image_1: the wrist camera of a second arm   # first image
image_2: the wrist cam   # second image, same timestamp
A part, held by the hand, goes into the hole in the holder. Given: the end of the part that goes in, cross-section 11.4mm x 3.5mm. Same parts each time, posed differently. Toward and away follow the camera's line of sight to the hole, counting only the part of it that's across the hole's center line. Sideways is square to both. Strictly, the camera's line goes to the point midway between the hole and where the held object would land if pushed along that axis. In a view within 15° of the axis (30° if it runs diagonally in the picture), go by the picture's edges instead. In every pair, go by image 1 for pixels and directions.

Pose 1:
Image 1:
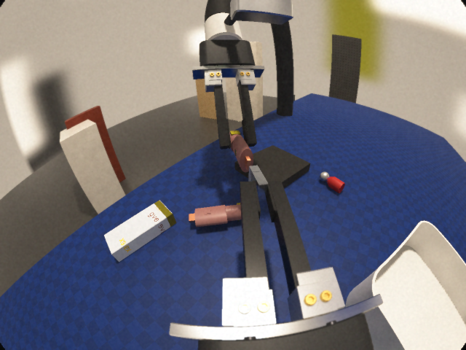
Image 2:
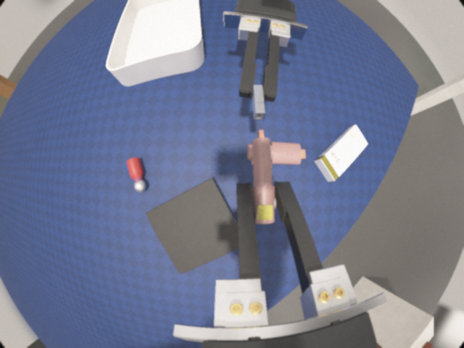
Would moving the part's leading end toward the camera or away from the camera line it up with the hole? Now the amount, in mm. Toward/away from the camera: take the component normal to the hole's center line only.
0 mm

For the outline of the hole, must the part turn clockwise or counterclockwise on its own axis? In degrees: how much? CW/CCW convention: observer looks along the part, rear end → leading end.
0°

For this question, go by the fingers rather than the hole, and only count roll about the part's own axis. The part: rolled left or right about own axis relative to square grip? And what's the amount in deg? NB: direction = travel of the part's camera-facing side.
0°
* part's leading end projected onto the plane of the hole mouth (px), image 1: (252, 173)

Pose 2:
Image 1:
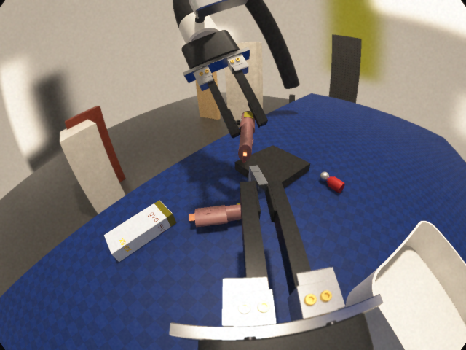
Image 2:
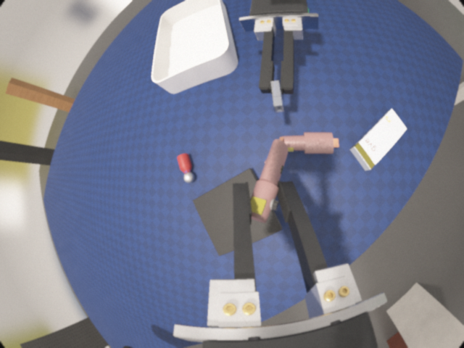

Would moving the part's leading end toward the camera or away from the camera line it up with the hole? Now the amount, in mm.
toward, 2 mm

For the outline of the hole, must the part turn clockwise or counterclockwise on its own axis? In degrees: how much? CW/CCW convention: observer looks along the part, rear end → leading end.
clockwise, 2°

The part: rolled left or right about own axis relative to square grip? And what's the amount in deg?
right, 20°
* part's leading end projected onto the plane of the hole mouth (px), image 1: (252, 175)

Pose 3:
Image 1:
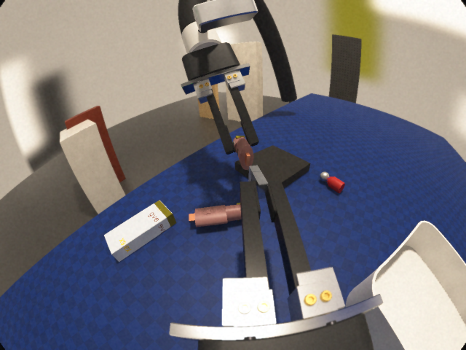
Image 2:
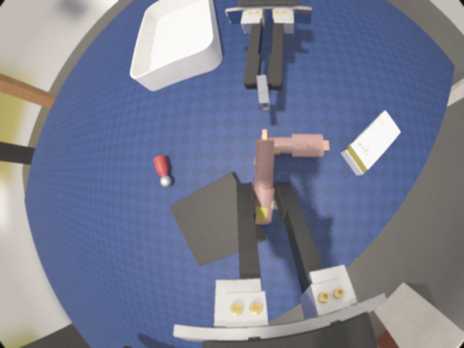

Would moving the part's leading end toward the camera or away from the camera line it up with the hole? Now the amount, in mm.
0 mm

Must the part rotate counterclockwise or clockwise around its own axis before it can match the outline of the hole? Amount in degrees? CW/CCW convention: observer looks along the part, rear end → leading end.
clockwise, 2°

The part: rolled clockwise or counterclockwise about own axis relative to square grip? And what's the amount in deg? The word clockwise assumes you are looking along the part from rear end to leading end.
counterclockwise, 18°
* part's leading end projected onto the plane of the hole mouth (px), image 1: (254, 172)

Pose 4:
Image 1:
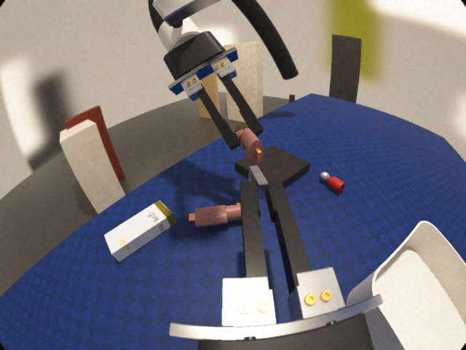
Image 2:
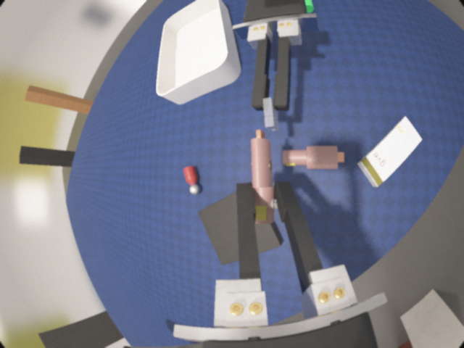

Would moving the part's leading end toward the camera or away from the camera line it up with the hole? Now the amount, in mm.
away, 8 mm

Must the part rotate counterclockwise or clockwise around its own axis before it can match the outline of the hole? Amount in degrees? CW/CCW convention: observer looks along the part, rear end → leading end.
0°

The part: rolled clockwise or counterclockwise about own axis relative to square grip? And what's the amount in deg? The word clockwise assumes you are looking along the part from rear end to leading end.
counterclockwise, 28°
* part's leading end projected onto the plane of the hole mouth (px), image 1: (260, 160)

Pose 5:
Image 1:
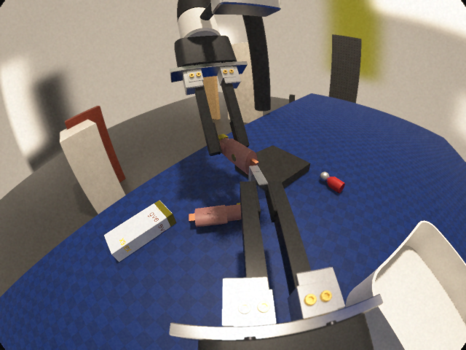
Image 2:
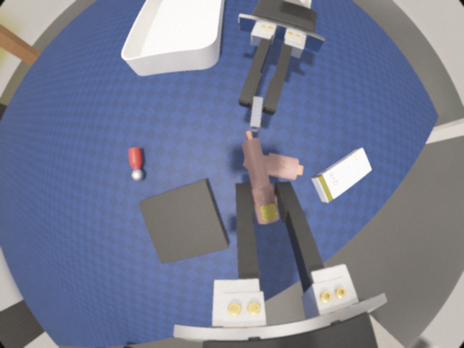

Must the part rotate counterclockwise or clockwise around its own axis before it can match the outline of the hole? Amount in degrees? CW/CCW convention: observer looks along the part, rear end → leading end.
counterclockwise, 2°

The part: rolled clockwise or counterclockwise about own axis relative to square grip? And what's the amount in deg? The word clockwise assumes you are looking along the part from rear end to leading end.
0°
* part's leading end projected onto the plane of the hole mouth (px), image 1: (258, 170)
